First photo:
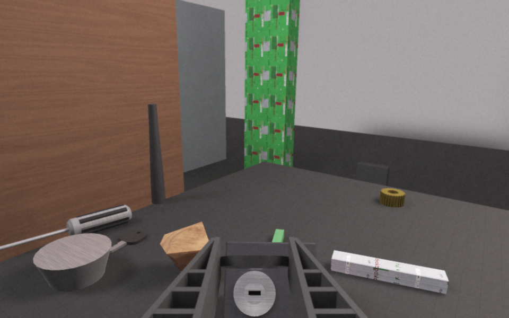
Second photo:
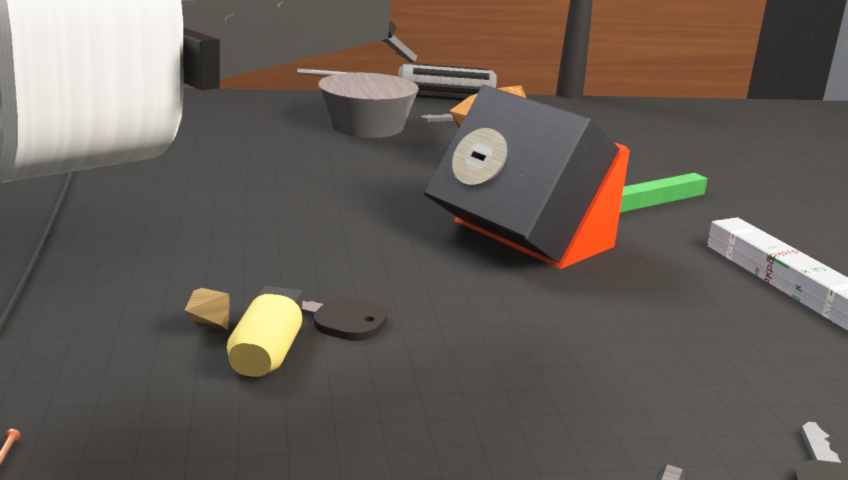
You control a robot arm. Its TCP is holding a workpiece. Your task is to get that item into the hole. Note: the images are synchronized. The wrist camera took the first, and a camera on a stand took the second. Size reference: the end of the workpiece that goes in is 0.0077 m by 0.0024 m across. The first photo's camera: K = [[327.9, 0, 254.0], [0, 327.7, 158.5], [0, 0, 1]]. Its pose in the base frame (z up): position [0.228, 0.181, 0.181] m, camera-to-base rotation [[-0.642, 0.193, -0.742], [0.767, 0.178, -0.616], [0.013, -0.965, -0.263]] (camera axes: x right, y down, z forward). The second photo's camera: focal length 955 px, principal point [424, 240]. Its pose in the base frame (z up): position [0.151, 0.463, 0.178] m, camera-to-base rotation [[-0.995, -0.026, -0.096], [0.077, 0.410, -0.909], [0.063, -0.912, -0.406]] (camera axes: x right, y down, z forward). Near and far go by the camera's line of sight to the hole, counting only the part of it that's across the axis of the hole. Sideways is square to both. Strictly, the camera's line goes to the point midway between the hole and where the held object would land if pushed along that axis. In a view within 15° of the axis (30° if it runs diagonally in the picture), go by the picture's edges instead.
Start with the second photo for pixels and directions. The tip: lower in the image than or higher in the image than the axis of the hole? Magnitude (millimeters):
Higher, 13.1 mm
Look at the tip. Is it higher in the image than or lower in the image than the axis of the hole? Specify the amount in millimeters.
Higher, 13.1 mm
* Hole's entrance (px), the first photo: [254, 293]
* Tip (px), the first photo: [254, 266]
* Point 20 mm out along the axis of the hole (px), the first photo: [254, 294]
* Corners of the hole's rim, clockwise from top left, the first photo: [248, 290], [260, 290], [260, 295], [248, 295]
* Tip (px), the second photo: [412, 60]
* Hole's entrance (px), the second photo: [478, 156]
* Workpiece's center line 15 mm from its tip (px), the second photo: [391, 41]
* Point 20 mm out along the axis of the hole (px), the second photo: [454, 137]
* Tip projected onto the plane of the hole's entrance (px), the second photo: [492, 129]
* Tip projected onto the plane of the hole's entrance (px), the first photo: [254, 270]
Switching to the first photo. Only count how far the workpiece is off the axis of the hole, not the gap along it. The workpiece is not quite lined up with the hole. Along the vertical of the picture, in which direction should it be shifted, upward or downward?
Downward
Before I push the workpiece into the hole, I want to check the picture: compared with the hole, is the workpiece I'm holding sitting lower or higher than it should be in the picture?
higher
